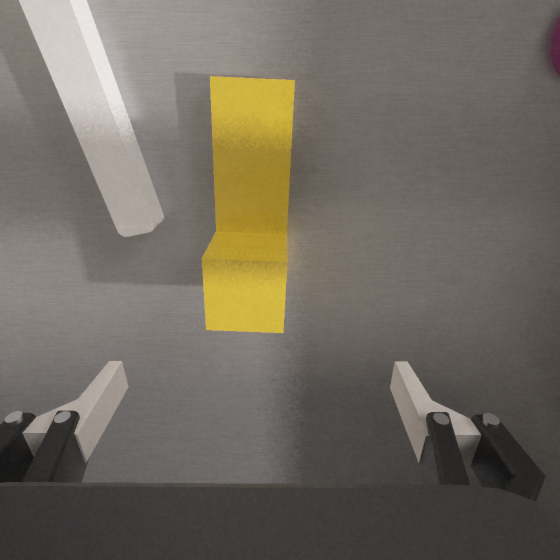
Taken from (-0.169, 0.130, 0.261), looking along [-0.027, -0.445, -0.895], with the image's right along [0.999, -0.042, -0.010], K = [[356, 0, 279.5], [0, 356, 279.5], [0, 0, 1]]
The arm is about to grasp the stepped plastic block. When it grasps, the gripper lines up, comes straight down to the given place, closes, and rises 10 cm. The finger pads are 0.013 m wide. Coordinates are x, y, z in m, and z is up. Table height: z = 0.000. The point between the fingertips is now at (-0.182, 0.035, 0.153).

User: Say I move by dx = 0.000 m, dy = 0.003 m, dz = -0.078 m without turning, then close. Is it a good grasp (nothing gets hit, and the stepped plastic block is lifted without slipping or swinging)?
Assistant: No.

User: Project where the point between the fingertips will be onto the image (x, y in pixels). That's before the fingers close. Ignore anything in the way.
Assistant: (266, 280)

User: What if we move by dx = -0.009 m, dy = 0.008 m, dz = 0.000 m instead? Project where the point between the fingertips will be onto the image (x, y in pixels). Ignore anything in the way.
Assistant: (234, 359)

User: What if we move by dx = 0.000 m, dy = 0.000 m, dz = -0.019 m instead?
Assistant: (261, 345)

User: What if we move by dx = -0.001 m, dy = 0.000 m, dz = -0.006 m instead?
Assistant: (255, 364)

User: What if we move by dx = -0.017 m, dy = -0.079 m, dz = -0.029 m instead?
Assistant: (240, 449)
